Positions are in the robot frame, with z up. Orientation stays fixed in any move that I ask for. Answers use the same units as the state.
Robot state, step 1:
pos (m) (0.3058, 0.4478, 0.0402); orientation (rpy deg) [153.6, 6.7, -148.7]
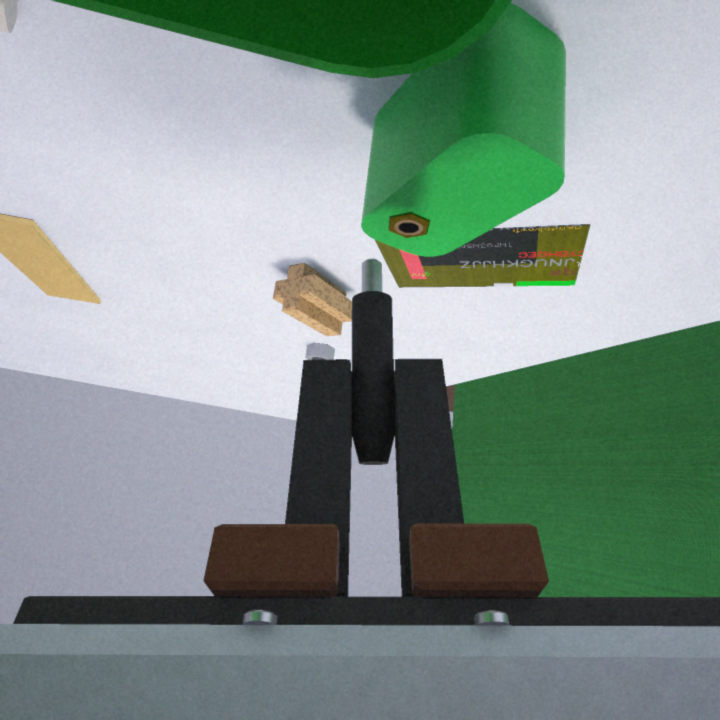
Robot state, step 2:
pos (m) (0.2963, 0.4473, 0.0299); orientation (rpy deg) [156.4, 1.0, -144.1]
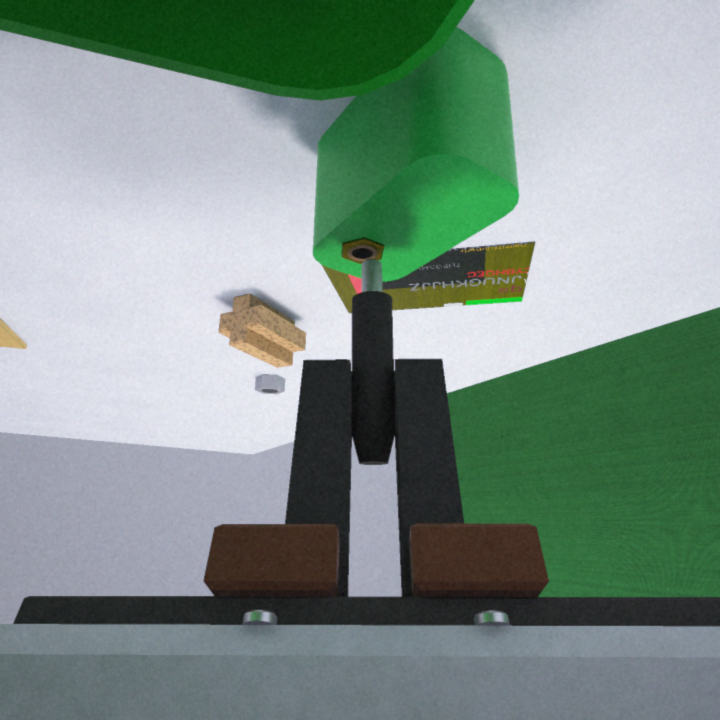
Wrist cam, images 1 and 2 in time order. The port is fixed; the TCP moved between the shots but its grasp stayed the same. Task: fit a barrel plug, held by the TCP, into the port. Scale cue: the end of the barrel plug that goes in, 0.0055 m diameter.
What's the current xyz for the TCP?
(0.2963, 0.4473, 0.0299)
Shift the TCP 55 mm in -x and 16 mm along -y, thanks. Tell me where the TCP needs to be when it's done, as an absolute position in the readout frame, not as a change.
(0.2413, 0.4313, 0.0299)
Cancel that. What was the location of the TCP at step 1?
(0.3058, 0.4478, 0.0402)
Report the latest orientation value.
[156.4, 1.0, -144.1]
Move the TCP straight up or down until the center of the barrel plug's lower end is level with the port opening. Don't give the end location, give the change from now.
(0.0000, 0.0000, -0.0026)
